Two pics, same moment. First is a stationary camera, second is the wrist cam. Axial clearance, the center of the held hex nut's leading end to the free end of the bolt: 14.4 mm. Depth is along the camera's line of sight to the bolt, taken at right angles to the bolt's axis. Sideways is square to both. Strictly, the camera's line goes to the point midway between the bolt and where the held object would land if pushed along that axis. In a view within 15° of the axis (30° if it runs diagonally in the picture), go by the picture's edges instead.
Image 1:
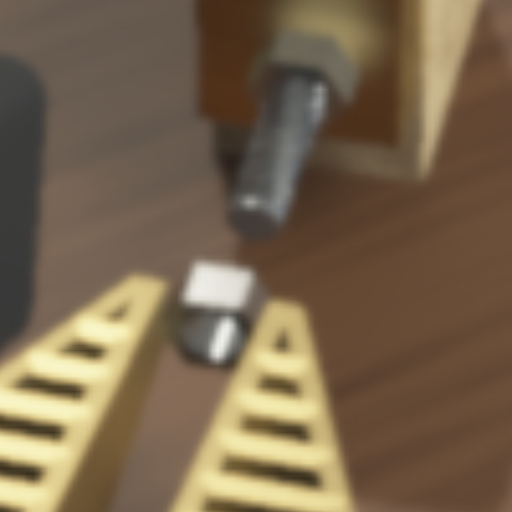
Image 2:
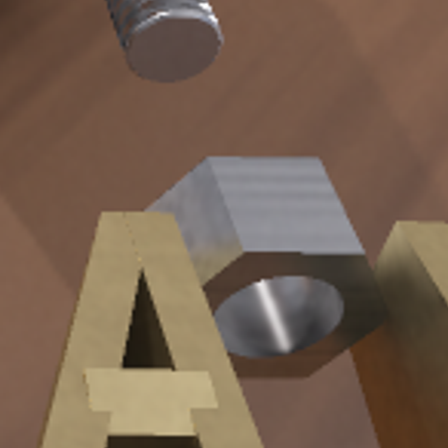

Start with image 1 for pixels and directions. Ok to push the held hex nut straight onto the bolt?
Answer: Yes. It's lined up and straight, so push it straight on.
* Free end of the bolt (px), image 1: x=253, y=222
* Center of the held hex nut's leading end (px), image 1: x=225, y=299
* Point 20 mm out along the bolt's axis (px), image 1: x=215, y=329
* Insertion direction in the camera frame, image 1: [0.09, -0.61, 0.78]
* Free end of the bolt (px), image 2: x=174, y=50
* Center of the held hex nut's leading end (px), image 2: x=238, y=217
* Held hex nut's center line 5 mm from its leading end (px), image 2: x=266, y=289
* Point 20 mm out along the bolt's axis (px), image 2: x=271, y=298
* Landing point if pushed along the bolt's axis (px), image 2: x=173, y=50
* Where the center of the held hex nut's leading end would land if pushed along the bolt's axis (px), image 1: x=252, y=222
